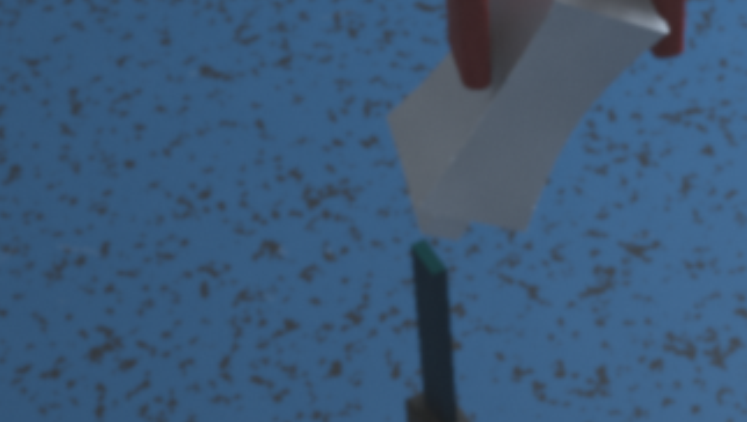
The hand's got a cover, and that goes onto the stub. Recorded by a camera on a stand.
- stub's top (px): (428, 256)
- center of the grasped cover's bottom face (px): (430, 210)
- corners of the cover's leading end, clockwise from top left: (403, 179), (440, 187), (458, 242), (420, 235)
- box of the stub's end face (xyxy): [410, 238, 447, 274]
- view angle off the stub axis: 45.8°
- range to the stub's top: 36.5 cm
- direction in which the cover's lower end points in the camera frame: [-0.52, 0.69, 0.51]
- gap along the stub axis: 13 mm
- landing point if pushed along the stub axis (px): (434, 263)
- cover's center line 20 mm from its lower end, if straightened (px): (424, 121)
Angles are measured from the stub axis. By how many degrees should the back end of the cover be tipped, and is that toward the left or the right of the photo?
30.5°, toward the left.
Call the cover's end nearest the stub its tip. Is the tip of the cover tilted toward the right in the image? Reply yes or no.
no
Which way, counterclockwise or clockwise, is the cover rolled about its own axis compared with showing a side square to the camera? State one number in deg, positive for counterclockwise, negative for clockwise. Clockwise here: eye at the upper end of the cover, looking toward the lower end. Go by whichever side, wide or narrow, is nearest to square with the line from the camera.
35.8
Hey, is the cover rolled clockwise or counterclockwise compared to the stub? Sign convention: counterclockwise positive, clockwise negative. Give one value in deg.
-12.7
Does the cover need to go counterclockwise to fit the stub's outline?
Yes
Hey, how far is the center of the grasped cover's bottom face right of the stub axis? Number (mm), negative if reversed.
1
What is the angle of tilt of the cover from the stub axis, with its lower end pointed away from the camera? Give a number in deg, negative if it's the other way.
-1.7
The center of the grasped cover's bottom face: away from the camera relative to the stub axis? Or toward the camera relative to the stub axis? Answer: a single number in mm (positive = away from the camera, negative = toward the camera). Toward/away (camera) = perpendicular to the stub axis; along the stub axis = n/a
-2
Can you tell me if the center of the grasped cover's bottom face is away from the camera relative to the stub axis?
no
